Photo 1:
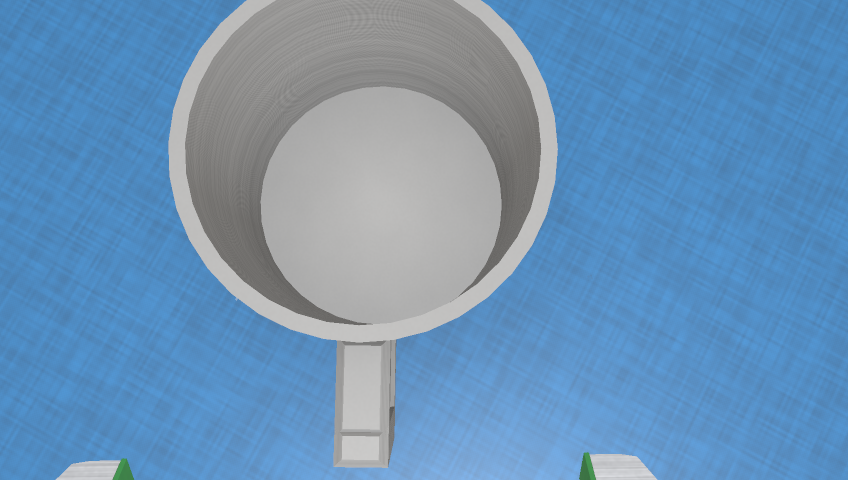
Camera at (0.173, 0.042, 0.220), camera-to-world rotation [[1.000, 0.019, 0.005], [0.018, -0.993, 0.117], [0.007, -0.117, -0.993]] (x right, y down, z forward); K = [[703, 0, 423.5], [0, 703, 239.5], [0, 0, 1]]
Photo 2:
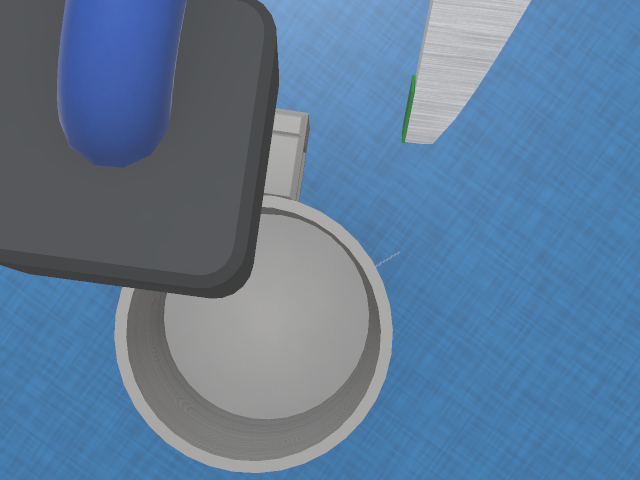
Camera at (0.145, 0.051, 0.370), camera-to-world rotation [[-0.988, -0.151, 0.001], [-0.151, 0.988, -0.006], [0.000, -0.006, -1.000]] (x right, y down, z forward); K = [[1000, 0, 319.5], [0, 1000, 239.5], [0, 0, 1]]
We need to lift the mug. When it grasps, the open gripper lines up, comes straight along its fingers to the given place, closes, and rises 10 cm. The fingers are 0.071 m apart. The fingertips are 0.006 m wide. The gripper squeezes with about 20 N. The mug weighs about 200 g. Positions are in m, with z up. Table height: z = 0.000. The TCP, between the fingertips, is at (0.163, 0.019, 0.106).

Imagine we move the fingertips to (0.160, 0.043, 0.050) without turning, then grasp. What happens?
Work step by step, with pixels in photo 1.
Open fingertips: (217, 321) and (512, 318)
Their height above the table: 0.050 m
Way in: clear.
The fingers overlap it by 0.019 m from their tips.
Width at the pads: 0.034 m
Once gripped, the pads press on it head-on.
Weight: about 200 g
Center of mass: (375, 207)
The pads can hold that.
Answer: It's held firmly, and lifts cleanly.

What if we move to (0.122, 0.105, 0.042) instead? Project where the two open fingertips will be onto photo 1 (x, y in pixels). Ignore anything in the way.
(93, 81) and (364, 78)

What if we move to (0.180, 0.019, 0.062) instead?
(289, 430) and (612, 426)
